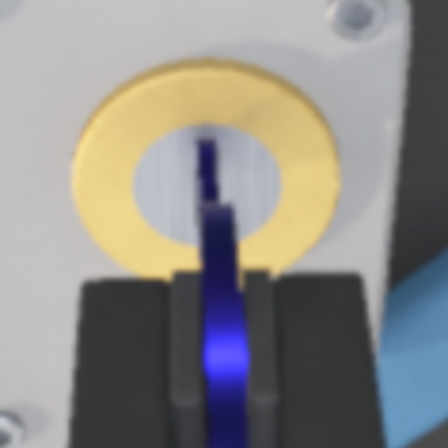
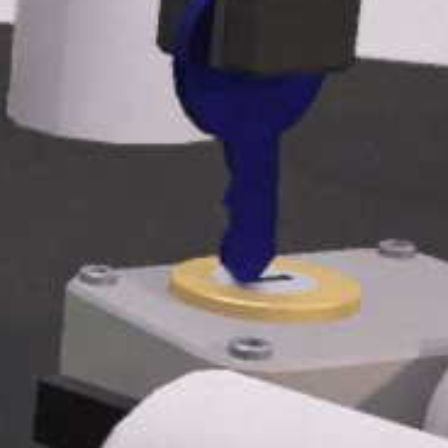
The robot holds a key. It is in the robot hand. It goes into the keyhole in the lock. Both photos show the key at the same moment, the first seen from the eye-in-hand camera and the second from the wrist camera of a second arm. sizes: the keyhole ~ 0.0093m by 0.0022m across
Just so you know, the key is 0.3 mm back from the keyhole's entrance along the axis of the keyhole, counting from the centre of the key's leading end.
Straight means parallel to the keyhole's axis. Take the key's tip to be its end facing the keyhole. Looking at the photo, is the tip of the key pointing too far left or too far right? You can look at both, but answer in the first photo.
It's pointing too far left.

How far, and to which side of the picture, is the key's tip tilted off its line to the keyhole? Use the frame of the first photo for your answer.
2° to the left

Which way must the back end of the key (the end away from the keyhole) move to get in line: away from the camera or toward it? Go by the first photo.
Away from the camera

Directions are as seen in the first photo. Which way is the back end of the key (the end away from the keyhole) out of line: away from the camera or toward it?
Toward it

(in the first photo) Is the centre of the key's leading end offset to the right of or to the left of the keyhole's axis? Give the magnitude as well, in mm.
0.1 mm left

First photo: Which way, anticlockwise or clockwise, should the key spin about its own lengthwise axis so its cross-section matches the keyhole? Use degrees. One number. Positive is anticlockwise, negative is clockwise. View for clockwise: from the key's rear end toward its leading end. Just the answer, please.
-3

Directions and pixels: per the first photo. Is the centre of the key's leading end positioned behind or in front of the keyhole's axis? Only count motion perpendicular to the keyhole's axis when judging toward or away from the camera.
in front
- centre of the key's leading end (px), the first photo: (205, 159)
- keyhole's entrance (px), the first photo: (207, 187)
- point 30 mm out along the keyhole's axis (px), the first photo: (210, 386)
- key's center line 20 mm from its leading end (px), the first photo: (214, 270)
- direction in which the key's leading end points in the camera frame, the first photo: [-0.05, -0.57, 0.82]
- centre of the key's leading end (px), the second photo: (245, 279)
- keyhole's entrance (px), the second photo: (264, 279)
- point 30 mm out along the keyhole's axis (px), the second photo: (288, 75)
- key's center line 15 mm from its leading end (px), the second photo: (248, 179)
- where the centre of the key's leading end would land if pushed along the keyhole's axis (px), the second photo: (245, 281)
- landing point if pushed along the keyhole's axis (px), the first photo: (205, 157)

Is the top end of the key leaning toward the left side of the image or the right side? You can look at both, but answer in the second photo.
Left side

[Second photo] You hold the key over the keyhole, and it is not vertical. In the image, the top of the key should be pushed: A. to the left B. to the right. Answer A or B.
B
